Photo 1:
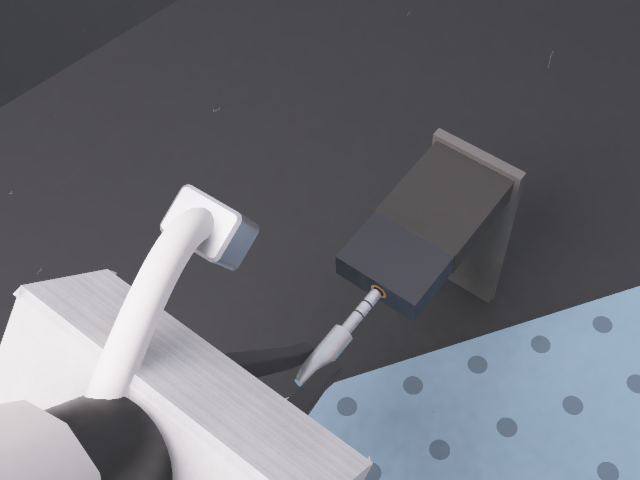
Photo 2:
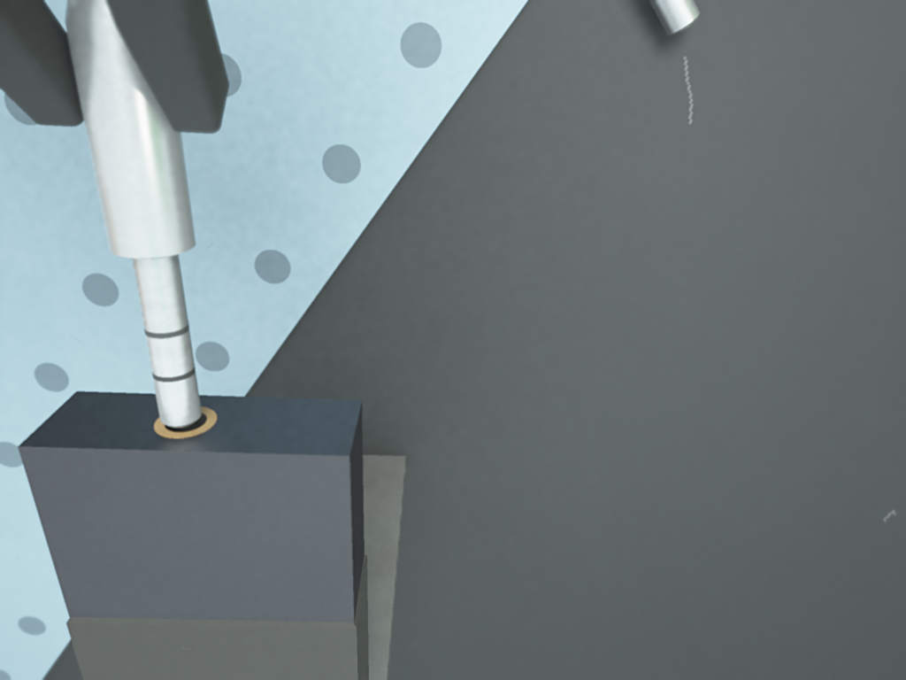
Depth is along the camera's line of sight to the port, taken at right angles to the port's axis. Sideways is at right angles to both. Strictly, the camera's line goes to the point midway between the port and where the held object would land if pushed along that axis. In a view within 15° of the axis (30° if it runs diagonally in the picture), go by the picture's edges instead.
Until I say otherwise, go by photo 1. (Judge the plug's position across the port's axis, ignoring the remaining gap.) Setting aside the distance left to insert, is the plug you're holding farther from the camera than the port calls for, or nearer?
Nearer
